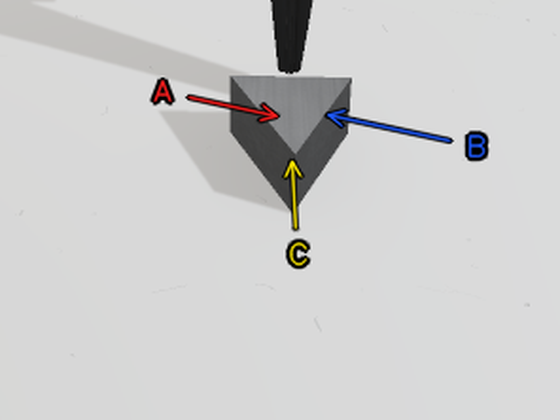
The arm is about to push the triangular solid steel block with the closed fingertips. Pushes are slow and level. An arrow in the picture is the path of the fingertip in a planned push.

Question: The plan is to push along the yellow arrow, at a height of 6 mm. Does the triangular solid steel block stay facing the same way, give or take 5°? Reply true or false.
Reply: true
